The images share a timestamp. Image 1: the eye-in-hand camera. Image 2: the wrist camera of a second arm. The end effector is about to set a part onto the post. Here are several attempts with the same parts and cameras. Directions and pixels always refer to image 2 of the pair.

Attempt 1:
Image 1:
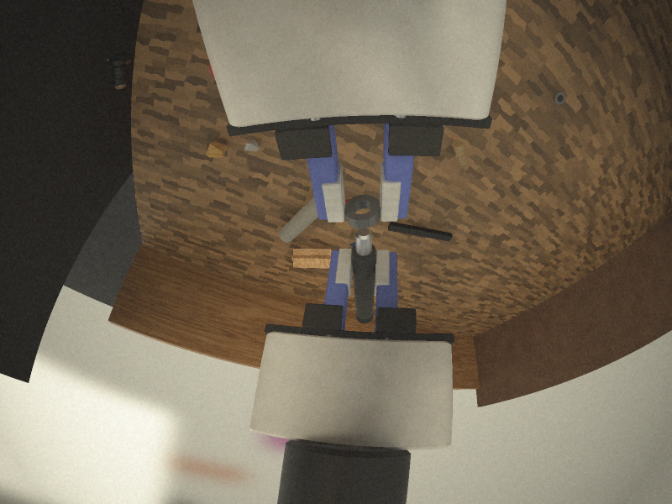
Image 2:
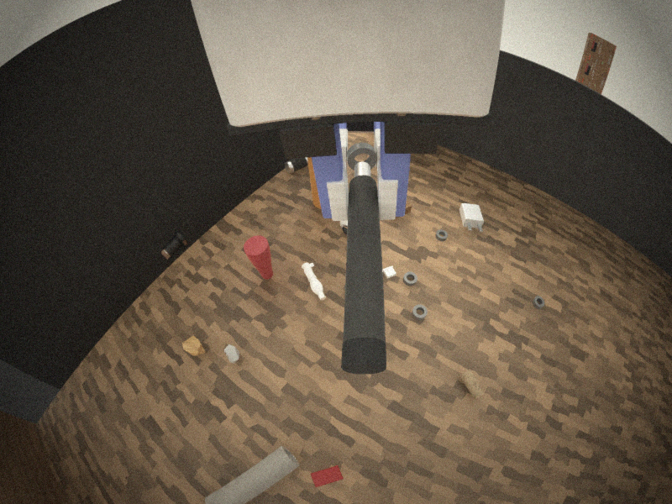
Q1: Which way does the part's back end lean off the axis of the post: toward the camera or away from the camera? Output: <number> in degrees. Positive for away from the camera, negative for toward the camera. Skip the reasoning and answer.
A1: -0.9

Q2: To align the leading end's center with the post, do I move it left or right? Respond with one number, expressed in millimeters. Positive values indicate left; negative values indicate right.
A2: +0.3

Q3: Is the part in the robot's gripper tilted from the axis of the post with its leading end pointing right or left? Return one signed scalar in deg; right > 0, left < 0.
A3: +7.0

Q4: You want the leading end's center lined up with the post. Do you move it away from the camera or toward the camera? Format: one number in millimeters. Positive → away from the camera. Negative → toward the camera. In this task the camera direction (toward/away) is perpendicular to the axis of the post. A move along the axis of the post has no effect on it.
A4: -2.4
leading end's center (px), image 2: (362,160)
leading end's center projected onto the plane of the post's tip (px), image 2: (362,170)

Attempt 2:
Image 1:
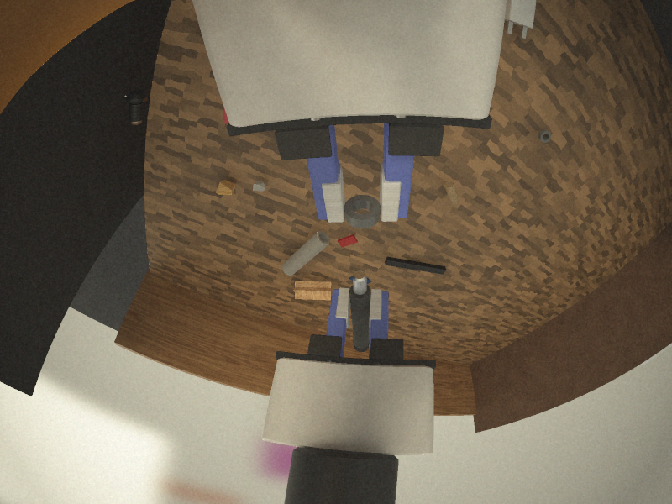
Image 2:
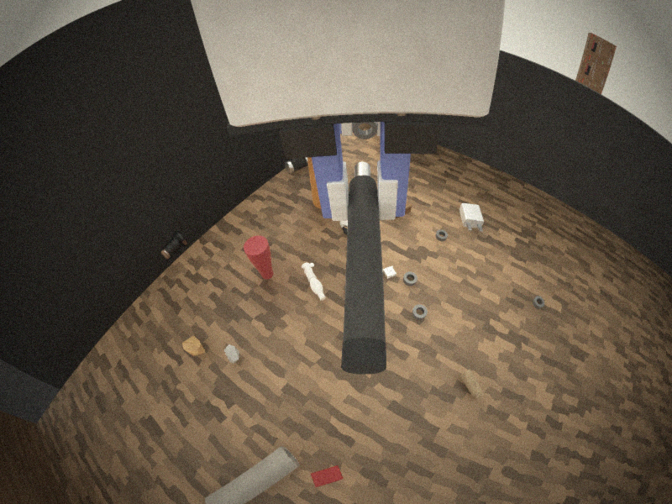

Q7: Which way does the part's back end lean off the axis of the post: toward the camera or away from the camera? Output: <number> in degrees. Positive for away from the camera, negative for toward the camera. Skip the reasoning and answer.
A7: -6.0

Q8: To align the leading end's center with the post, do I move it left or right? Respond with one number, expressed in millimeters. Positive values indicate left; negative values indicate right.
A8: +3.2

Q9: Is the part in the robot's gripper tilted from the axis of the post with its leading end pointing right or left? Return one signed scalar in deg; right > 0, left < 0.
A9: -0.3

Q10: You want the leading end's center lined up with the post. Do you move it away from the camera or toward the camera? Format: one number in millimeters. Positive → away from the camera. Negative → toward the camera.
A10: -0.4
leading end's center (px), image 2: (364,129)
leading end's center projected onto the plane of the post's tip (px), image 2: (367,167)

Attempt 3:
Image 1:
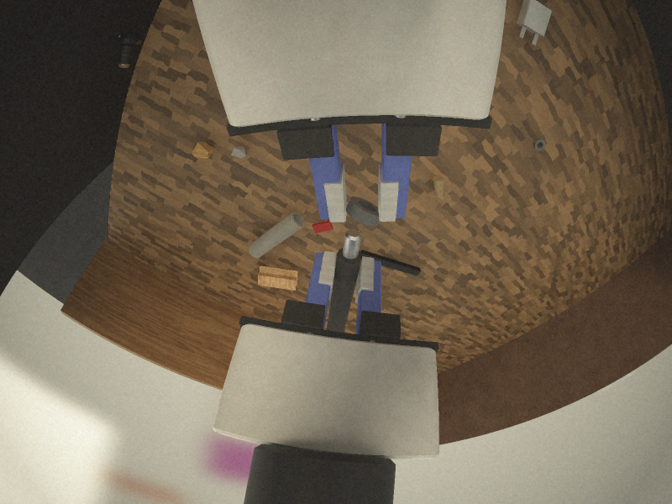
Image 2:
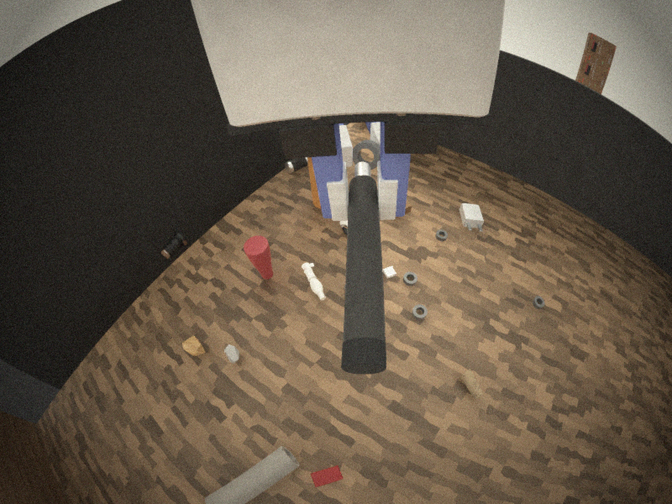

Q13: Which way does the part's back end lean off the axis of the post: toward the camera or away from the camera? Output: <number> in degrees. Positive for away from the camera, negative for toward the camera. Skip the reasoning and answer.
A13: +15.8

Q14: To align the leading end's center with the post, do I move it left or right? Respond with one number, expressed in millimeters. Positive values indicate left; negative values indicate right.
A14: +2.5

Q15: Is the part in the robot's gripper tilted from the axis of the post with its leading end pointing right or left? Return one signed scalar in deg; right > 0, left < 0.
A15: -17.6
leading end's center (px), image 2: (365,156)
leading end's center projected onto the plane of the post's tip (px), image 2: (366,167)
